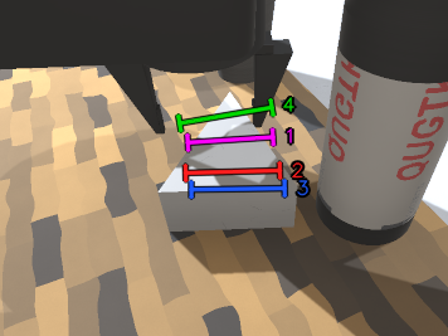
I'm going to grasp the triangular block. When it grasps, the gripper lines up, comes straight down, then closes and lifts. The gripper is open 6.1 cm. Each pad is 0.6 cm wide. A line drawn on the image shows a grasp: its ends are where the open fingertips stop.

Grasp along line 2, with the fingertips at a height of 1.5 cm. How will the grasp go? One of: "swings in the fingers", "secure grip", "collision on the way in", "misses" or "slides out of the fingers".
secure grip
